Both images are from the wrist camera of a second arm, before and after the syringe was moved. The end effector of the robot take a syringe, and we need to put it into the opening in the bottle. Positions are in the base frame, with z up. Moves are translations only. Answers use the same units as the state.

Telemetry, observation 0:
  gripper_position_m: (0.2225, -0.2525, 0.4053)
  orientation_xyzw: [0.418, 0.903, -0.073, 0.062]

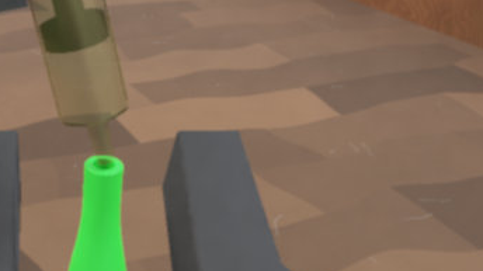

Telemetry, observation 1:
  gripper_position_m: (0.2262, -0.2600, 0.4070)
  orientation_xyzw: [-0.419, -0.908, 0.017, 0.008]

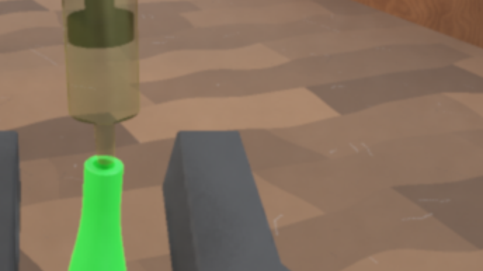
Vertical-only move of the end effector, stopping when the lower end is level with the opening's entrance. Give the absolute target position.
(0.2262, -0.2600, 0.4047)

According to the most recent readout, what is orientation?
[-0.419, -0.908, 0.017, 0.008]

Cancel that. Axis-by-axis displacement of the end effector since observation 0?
(0.0037, -0.0075, 0.0017)
